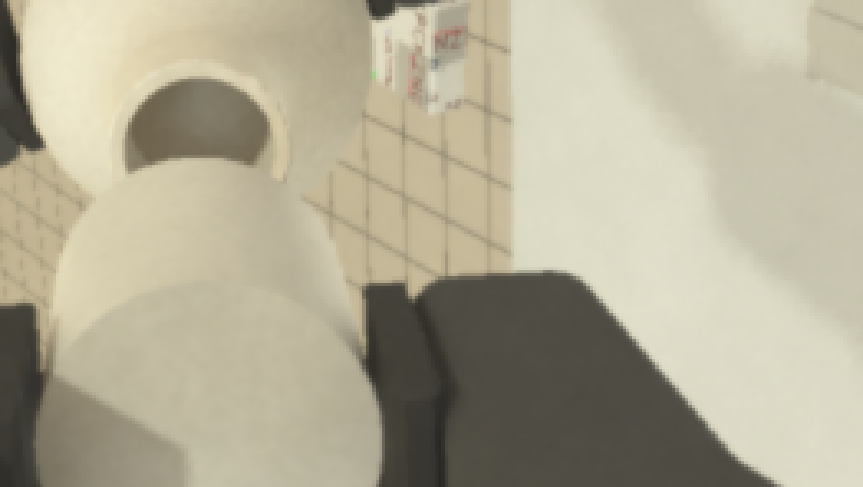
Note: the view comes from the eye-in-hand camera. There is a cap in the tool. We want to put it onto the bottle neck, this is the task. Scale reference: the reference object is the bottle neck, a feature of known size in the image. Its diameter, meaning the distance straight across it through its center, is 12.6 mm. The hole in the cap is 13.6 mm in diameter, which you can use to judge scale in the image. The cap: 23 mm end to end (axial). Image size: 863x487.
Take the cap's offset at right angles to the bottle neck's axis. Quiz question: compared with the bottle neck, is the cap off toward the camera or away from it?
Away from it
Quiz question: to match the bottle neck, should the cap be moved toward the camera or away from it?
Toward it
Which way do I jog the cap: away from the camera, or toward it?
toward
